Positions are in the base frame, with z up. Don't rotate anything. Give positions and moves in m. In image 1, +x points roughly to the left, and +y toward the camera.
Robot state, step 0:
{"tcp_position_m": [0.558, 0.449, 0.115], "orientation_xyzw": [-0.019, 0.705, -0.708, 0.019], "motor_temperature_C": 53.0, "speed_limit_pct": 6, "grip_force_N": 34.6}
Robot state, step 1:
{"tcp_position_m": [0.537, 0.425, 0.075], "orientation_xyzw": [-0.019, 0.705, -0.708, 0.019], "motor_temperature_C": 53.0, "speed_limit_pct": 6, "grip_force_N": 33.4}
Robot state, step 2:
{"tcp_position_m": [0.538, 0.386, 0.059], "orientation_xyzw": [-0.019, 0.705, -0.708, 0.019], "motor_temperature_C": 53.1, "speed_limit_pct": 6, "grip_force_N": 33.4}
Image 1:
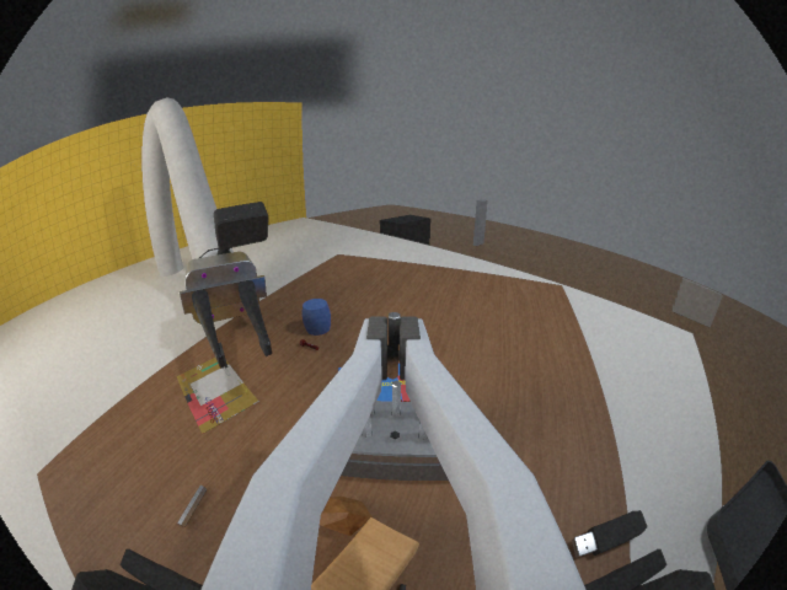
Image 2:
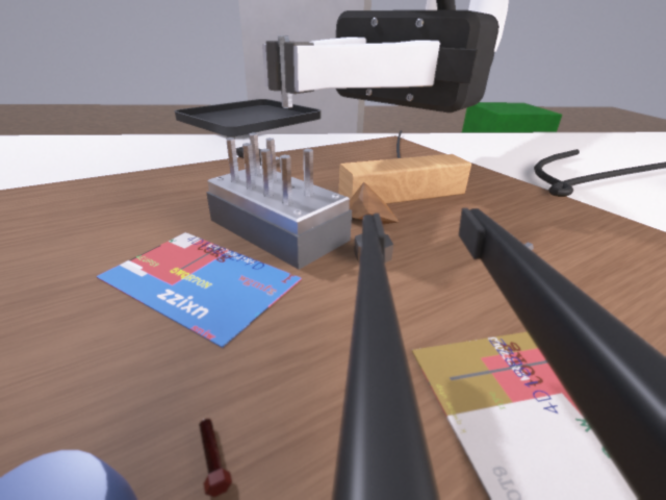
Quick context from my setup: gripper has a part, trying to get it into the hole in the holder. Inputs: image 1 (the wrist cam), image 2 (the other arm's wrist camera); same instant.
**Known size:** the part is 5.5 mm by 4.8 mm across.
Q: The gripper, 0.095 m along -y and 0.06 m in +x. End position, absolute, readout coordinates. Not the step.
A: [0.598, 0.291, 0.059]
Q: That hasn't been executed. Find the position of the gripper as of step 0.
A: [0.558, 0.449, 0.115]
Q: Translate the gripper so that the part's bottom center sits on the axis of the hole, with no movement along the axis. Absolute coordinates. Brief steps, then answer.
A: Now at [0.538, 0.386, 0.059]
Move by [-0.001, 0.001, 0.000]
x: 0.538 - 0.001 = 0.537
y: 0.386 + 0.001 = 0.387
z: 0.059 + 0.000 = 0.059
So: [0.537, 0.387, 0.059]
